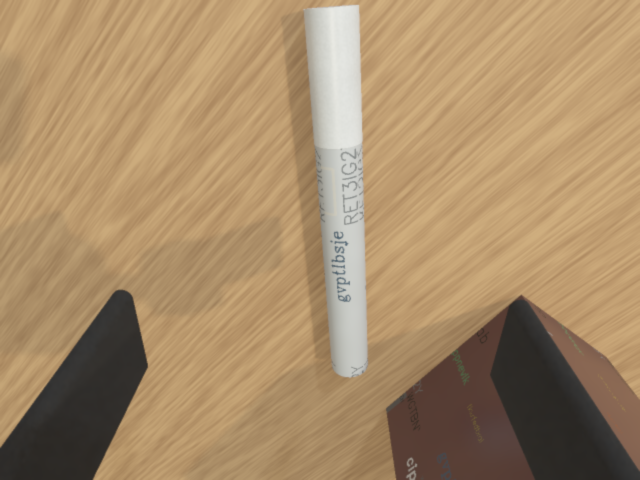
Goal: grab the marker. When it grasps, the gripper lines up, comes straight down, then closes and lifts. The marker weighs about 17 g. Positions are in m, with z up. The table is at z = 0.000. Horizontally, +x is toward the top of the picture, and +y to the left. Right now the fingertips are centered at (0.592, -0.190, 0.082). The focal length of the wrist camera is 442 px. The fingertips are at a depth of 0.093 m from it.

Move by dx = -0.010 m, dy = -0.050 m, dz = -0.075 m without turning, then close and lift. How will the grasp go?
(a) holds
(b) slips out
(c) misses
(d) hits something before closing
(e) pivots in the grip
d
